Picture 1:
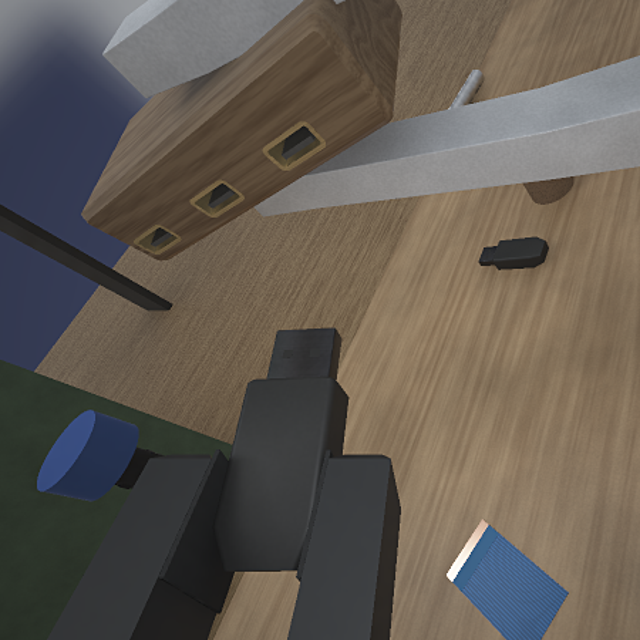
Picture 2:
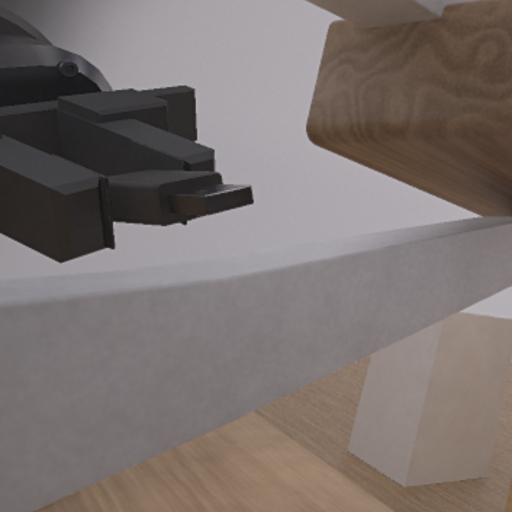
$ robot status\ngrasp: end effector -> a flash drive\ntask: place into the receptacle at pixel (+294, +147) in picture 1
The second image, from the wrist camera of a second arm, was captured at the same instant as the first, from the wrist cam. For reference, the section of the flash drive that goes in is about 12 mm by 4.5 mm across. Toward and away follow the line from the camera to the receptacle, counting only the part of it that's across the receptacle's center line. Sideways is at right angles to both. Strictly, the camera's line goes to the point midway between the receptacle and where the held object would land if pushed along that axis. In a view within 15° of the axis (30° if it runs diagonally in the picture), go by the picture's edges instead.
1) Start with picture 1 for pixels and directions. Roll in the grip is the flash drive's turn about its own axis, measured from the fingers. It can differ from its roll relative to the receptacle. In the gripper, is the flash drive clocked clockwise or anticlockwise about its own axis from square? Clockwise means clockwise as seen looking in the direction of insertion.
anticlockwise
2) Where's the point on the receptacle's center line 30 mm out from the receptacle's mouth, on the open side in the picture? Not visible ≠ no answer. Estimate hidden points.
(269, 251)
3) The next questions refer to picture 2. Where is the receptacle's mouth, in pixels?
(396, 145)
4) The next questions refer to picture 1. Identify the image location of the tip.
(310, 334)
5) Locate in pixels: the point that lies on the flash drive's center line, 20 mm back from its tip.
(293, 428)
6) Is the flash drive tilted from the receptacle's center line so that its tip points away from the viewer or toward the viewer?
away
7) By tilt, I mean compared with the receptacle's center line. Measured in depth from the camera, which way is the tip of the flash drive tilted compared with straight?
Away from the camera
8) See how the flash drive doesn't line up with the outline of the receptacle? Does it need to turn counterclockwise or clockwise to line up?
counterclockwise
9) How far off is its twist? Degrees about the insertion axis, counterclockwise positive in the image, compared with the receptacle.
-27
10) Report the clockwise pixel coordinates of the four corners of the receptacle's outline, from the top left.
(266, 151), (304, 124), (322, 143), (284, 167)
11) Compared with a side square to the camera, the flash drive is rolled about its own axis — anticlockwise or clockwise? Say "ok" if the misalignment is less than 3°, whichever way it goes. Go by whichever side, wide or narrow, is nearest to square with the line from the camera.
anticlockwise
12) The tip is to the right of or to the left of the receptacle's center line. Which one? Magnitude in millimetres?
right, 10.5 mm
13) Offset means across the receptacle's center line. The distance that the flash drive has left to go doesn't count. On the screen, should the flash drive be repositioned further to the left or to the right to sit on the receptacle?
It should be repositioned further to the left.
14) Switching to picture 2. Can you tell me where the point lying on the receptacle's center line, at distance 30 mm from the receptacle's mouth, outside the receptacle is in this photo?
(288, 149)
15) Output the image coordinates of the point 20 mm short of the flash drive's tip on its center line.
(170, 196)
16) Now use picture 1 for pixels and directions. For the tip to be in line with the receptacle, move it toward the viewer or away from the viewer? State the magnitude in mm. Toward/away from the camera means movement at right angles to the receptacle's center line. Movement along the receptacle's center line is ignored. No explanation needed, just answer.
toward, 5.9 mm
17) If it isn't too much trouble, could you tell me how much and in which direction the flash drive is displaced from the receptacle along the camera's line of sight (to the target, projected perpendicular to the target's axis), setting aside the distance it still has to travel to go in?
5.9 mm away from the camera
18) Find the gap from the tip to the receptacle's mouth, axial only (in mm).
43.1 mm
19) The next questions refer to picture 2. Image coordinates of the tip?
(230, 199)
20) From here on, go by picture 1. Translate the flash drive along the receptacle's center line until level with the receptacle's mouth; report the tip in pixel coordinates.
(335, 182)
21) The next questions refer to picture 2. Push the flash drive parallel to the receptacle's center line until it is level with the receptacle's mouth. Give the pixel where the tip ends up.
(382, 201)
